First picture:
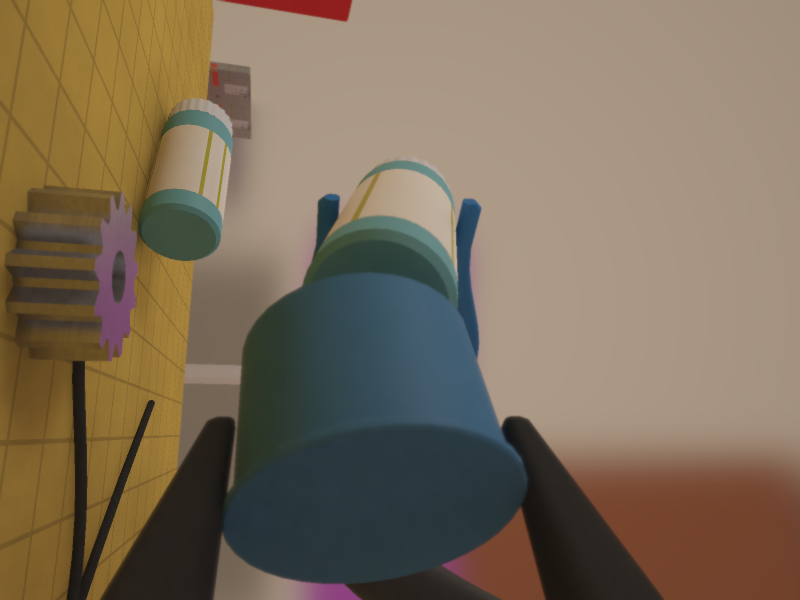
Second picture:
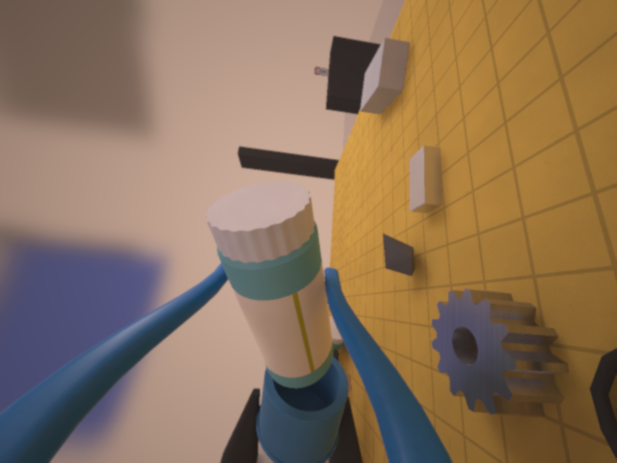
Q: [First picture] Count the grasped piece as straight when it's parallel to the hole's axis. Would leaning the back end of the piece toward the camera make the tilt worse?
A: No
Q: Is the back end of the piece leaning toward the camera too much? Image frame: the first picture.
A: No
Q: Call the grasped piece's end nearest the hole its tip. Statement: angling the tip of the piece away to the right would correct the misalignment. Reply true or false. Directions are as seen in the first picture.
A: true
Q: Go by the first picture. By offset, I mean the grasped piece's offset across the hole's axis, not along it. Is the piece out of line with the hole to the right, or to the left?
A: right
